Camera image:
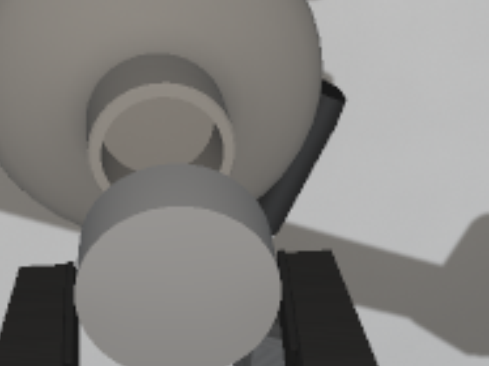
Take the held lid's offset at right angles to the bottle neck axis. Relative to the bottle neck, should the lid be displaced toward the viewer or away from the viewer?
Toward the viewer
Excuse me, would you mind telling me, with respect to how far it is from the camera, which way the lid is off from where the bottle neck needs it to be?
Too far from the camera
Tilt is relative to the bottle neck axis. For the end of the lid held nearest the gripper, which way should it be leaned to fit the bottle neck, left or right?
right
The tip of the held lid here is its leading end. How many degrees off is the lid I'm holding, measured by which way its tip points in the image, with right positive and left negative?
4°
